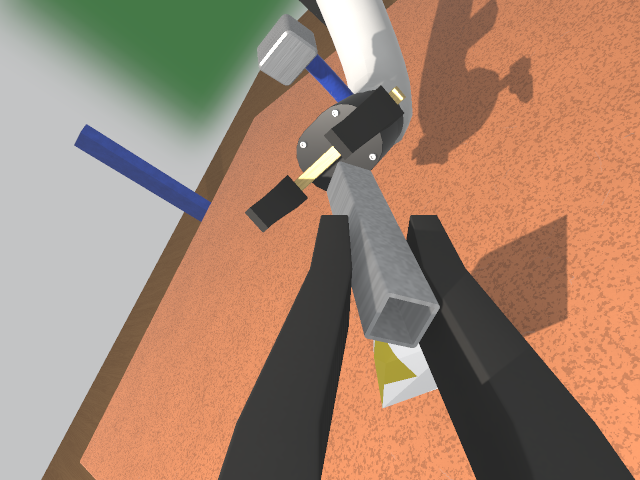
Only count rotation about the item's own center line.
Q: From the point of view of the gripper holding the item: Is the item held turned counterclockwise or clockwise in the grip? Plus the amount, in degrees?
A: clockwise, 20°
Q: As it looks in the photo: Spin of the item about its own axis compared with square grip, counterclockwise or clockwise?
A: clockwise
